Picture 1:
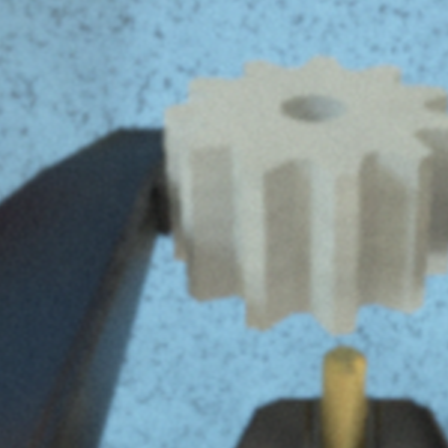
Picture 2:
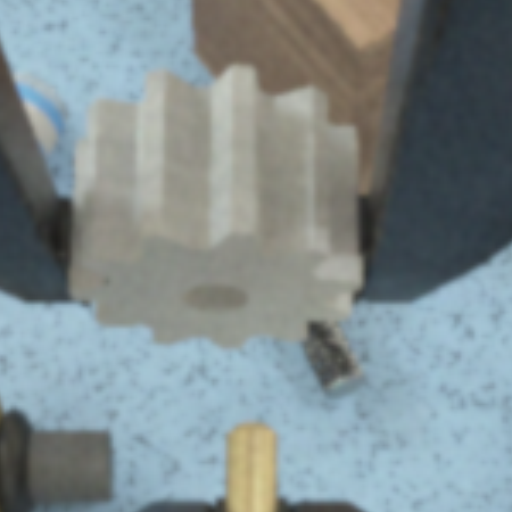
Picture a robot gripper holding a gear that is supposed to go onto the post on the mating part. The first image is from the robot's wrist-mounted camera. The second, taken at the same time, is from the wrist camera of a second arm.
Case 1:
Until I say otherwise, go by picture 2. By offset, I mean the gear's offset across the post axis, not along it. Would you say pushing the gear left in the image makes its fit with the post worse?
Yes
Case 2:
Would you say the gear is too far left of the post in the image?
Yes
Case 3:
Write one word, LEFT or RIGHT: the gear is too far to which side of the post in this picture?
LEFT
